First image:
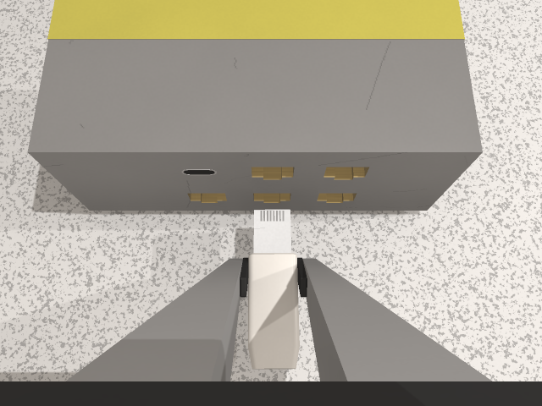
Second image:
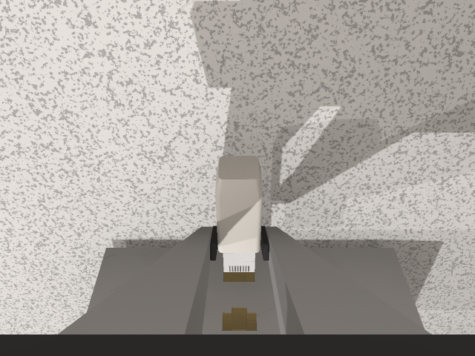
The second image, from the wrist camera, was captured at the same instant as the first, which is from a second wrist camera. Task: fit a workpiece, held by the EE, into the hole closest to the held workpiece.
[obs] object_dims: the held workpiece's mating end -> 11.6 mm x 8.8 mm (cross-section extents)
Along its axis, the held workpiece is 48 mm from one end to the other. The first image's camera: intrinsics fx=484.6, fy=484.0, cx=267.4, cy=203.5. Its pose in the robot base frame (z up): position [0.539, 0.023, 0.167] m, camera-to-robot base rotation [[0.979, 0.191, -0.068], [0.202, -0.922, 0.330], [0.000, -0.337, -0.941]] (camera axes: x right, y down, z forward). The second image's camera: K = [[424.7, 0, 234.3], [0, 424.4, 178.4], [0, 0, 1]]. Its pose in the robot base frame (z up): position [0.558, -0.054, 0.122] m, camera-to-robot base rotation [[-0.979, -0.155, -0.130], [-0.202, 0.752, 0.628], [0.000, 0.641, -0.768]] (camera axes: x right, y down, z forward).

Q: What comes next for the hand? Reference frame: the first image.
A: It's lined up and straight, so push it straight in.
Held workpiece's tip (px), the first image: (272, 212)
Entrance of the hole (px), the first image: (272, 197)
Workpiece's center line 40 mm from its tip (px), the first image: (273, 340)
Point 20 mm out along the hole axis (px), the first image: (272, 256)
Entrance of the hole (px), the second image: (239, 274)
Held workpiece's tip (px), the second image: (239, 265)
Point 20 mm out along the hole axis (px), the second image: (239, 239)
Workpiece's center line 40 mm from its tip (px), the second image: (238, 186)
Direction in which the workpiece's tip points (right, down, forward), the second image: [0.01, 0.77, 0.64]
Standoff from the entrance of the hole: 5 mm
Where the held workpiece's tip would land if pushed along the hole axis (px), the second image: (239, 274)
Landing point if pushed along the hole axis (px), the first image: (272, 197)
